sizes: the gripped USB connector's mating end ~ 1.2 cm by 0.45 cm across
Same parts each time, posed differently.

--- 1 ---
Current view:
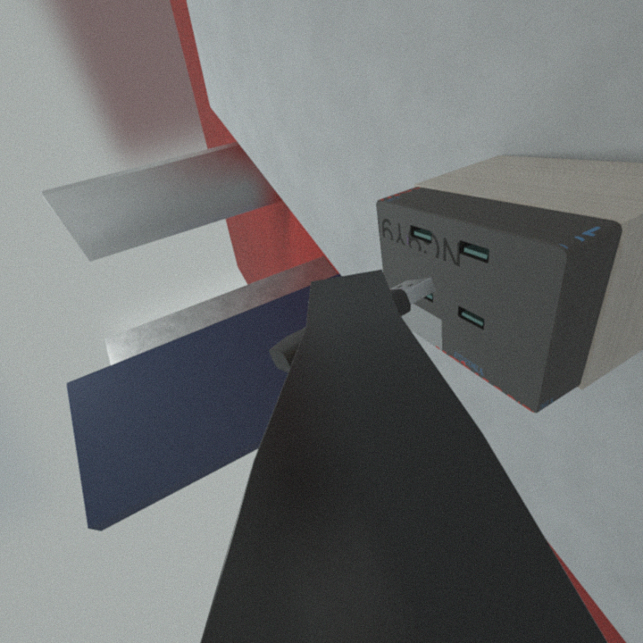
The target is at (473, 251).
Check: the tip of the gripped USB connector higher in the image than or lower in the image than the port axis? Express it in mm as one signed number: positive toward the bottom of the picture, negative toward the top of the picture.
+3

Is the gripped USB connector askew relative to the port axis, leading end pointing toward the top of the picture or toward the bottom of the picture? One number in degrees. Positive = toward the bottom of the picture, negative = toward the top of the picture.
-3.4
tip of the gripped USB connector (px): (420, 285)
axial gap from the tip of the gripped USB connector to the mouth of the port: 22 mm

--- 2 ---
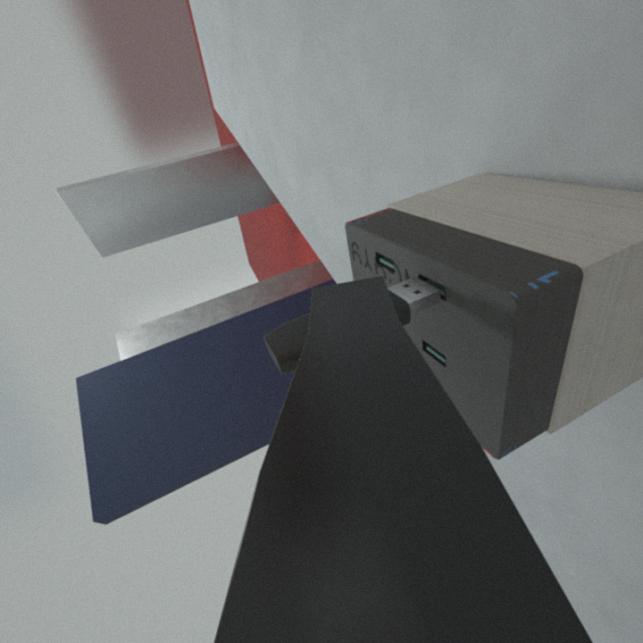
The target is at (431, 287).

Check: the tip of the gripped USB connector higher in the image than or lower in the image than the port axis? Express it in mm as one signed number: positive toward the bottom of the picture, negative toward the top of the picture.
0

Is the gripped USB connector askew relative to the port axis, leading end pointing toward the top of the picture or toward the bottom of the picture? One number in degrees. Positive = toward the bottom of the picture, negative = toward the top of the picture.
0.0
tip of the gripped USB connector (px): (427, 289)
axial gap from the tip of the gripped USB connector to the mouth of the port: 2 mm

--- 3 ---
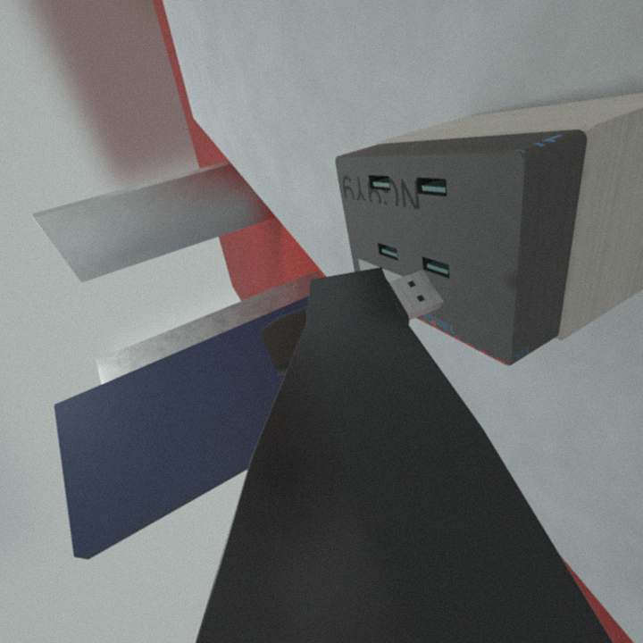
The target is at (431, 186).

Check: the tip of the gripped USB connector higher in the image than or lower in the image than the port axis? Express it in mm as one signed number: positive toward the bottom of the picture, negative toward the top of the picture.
+28
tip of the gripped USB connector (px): (431, 288)
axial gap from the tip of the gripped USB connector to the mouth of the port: 12 mm

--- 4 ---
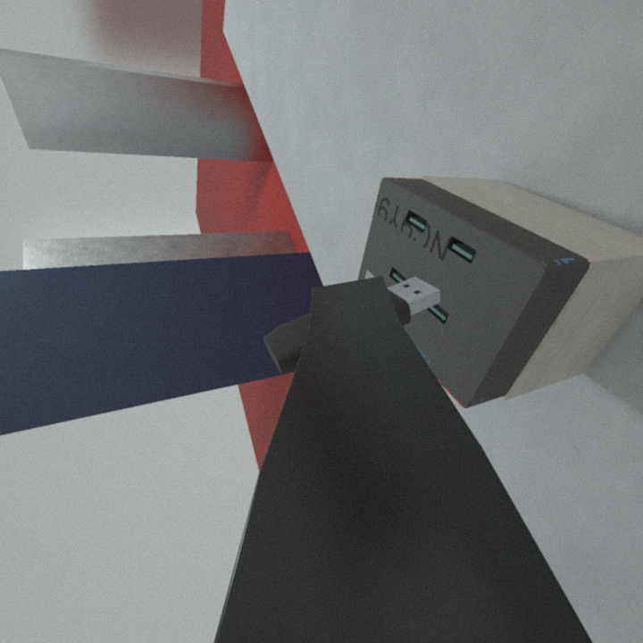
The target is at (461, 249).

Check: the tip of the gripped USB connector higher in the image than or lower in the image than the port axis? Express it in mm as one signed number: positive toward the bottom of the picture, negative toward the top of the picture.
+12

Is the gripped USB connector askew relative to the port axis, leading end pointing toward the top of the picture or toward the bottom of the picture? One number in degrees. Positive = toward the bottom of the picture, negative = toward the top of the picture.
-14.4
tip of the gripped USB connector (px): (427, 289)
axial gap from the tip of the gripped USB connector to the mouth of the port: 24 mm

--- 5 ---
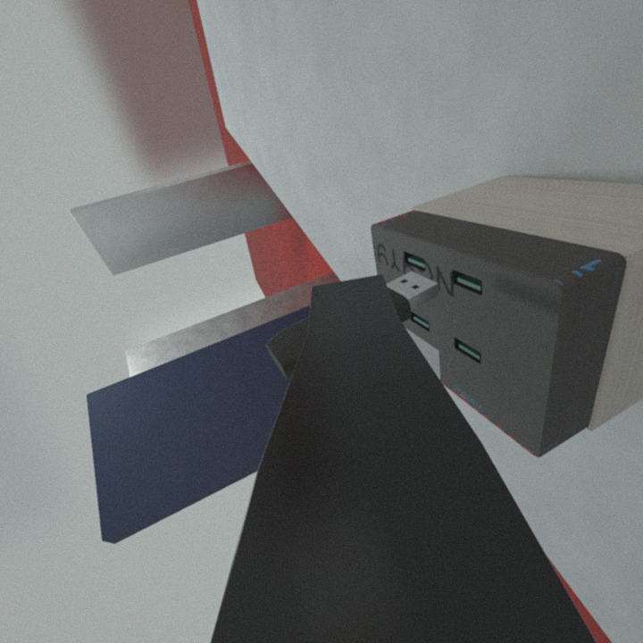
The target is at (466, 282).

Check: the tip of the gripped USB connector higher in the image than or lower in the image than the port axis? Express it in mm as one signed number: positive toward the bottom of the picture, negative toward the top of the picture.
-5

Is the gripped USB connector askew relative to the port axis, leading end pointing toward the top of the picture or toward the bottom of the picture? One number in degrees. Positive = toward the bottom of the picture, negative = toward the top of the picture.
-4.4
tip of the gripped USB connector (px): (425, 282)
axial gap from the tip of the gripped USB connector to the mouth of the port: 12 mm

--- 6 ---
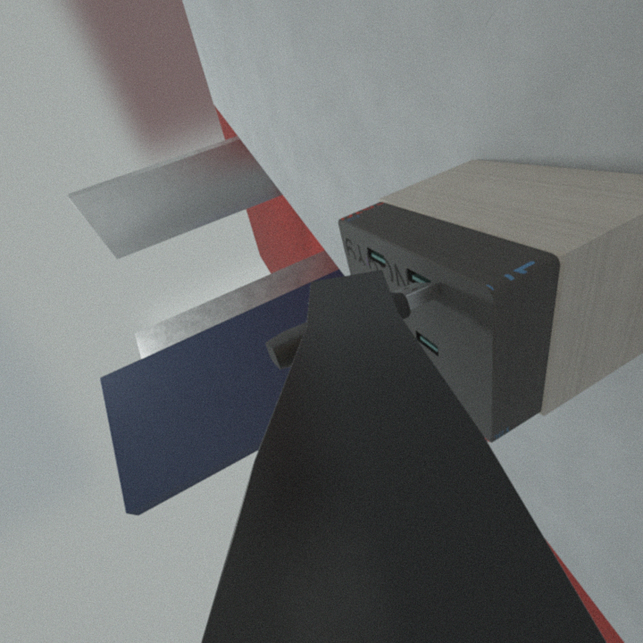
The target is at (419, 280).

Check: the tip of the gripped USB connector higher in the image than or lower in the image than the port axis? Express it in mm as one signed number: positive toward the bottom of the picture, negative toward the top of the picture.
+4

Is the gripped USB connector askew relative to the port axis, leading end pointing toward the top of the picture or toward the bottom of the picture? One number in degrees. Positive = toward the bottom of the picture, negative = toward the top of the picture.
+3.0
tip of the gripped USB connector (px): (427, 289)
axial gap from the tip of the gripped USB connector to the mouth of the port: 1 mm
